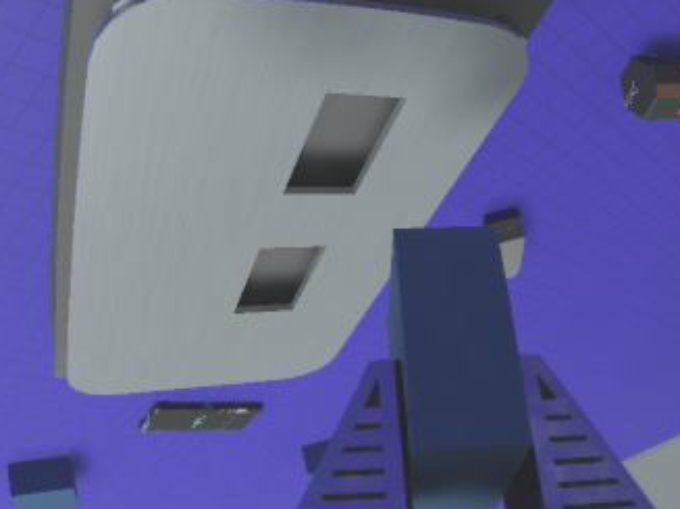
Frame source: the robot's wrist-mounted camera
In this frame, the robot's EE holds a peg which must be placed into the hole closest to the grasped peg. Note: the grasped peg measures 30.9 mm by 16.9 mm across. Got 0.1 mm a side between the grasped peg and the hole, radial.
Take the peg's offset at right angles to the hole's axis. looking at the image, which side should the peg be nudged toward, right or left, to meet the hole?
left

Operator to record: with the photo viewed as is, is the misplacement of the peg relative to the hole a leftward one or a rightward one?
Rightward

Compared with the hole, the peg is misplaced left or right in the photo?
Right

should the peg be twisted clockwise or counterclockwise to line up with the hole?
clockwise

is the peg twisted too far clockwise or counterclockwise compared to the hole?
counterclockwise

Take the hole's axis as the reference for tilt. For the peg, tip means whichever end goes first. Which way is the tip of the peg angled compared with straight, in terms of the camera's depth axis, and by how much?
Away from the camera, 7°

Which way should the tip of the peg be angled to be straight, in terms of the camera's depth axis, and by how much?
Toward the camera, 7°

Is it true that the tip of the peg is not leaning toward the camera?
Yes

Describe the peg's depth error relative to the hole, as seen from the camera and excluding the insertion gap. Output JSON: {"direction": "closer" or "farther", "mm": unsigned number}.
{"direction": "closer", "mm": 3}

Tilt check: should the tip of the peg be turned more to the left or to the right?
left
